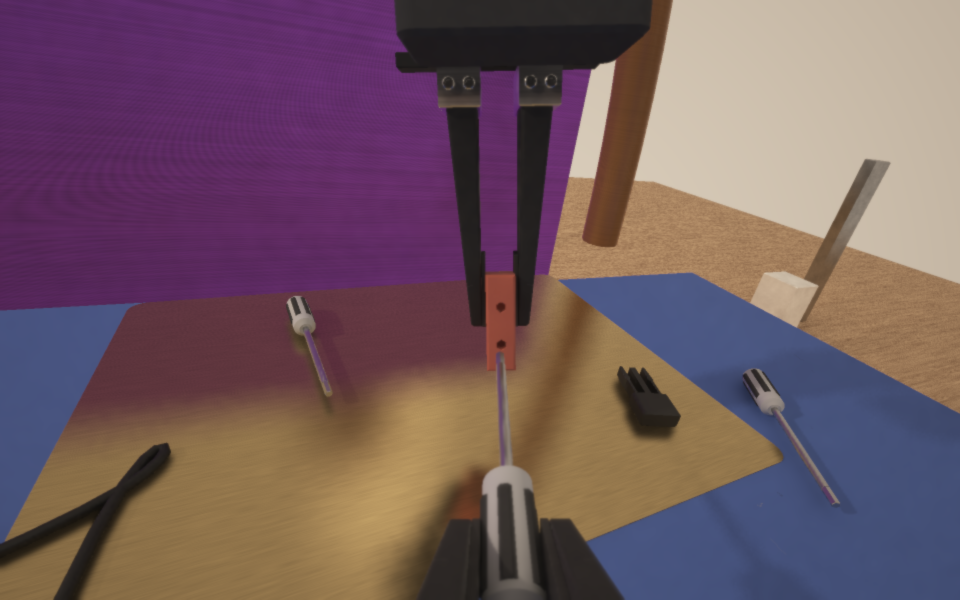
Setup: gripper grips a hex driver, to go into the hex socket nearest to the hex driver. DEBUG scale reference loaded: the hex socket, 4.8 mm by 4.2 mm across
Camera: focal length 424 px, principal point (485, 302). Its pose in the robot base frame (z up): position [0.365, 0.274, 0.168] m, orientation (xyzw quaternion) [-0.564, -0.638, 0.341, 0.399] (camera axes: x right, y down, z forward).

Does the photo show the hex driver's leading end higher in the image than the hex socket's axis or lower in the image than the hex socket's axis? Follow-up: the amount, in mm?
2.0 mm lower
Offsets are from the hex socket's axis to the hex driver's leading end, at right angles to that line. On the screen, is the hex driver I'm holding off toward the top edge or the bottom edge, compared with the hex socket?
bottom
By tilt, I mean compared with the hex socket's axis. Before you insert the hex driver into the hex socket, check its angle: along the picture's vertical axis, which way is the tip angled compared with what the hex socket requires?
Up
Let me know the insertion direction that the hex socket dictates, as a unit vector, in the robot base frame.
[-0.95, 0.00, -0.31]
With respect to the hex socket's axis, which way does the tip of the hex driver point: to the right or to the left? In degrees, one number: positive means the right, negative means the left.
0
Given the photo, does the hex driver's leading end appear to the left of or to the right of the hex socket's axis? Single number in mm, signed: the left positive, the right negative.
1.1
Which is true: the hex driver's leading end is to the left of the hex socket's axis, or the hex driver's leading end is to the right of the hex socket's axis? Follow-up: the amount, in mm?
1.1 mm left
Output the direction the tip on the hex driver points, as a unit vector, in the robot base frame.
[-1.00, -0.03, -0.09]
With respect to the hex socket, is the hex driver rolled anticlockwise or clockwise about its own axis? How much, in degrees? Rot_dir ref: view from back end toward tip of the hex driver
Hard to tell from this view: somewhere between 12° clockwise and 16° anticlockwise. A closer look or another angle would help.
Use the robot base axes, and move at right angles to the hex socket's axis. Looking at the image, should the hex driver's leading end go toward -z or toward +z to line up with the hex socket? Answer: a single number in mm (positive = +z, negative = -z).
2.0
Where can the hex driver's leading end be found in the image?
(499, 355)
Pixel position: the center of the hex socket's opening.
(501, 345)
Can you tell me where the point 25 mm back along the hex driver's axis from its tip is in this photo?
(501, 385)
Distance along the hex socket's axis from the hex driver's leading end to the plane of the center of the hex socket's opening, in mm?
Unclear from nearly end-on: probably 0 to 17 mm. A side view would settle it.
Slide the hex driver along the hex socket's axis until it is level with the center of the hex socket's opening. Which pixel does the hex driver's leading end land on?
(499, 349)
